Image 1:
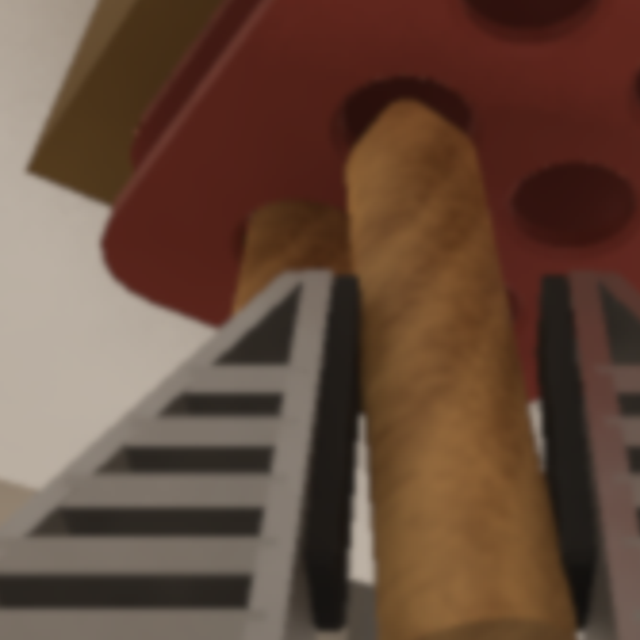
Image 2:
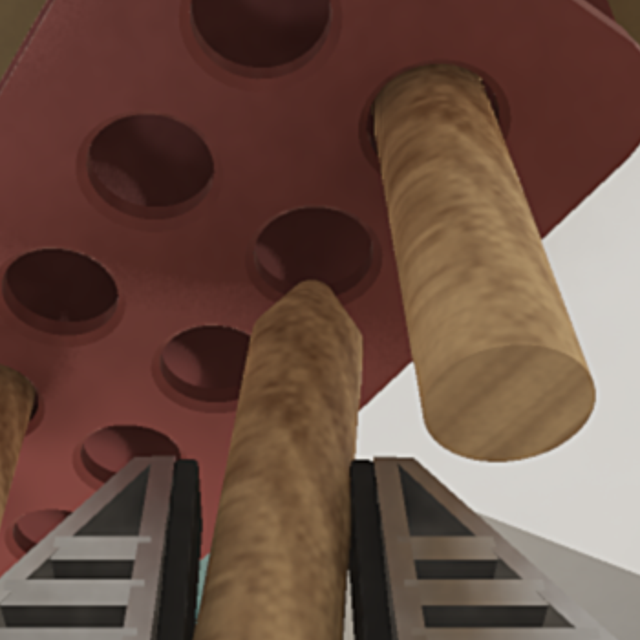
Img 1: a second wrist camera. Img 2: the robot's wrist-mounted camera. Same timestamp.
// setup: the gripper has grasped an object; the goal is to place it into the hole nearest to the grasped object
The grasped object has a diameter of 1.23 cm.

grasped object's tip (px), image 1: (405, 118)
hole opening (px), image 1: (406, 132)
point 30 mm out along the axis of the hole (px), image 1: (393, 392)
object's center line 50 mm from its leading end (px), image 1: (477, 635)
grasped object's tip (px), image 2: (313, 294)
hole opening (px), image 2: (313, 260)
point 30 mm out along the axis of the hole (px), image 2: (326, 477)
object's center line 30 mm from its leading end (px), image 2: (283, 528)
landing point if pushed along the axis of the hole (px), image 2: (312, 284)
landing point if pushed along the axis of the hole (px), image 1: (406, 106)
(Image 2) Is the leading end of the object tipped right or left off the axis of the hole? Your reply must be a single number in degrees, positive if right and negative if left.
7
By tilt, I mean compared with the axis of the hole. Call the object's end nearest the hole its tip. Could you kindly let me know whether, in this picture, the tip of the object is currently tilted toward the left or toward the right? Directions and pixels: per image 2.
The tip is tilted toward the right.
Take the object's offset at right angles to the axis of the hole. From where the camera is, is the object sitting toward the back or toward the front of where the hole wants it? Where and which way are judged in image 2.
back
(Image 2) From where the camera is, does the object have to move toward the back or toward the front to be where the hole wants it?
front
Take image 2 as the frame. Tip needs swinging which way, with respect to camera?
Away from the camera.
